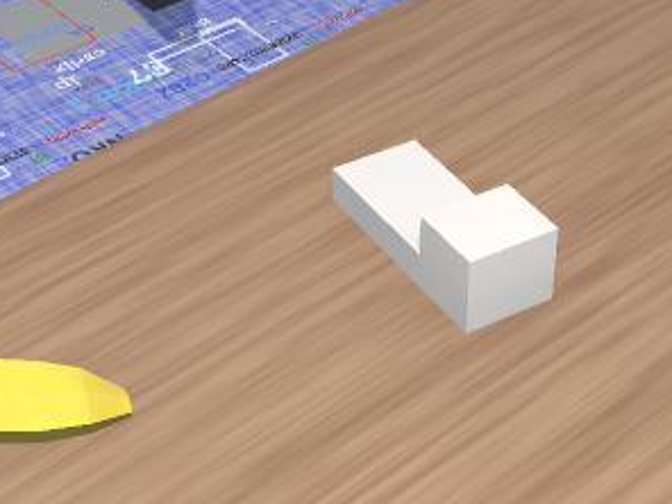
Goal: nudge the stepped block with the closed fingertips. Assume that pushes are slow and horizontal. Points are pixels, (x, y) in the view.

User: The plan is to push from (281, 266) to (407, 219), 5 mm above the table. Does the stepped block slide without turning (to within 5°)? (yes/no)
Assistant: no
